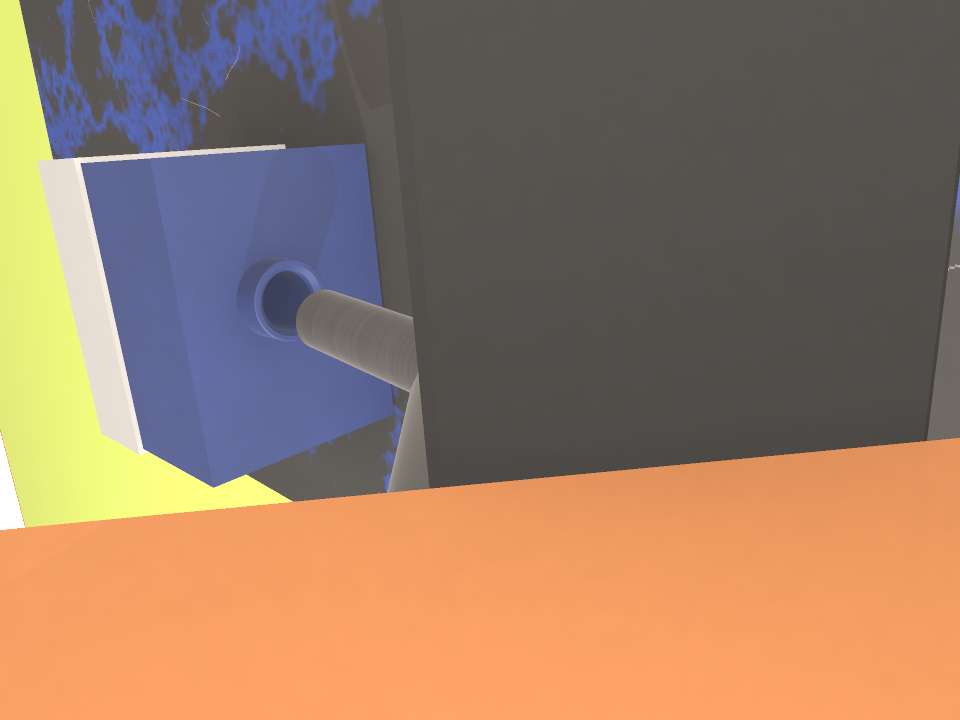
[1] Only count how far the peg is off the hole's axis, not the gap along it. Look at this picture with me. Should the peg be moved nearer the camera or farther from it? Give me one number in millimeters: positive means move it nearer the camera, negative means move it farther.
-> +4.4 mm

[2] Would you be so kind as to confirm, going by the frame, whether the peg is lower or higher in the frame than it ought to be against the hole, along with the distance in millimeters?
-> Lower, 3.5 mm

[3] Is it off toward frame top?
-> No

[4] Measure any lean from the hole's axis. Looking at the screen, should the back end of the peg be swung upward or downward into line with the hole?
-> upward

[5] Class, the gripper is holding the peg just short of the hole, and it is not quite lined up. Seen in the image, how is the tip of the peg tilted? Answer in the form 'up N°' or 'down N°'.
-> up 5°

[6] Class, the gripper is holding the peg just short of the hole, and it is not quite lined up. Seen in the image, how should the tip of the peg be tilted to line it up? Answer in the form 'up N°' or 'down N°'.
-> down 5°

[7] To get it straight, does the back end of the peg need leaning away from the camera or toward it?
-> Away from the camera

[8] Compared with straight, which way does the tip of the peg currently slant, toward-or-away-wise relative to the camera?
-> Away from the camera

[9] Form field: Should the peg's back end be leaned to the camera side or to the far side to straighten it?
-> The back end should be leaned 4° to the far side.
